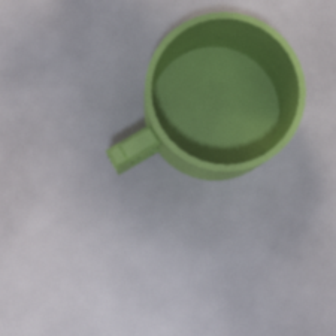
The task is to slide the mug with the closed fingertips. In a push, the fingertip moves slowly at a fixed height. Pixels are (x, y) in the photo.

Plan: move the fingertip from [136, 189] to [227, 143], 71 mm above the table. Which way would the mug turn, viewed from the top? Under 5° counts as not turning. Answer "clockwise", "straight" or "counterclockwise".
counterclockwise

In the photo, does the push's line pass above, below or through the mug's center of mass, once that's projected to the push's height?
Below it

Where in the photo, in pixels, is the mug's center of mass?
[209, 108]

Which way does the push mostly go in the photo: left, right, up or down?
right
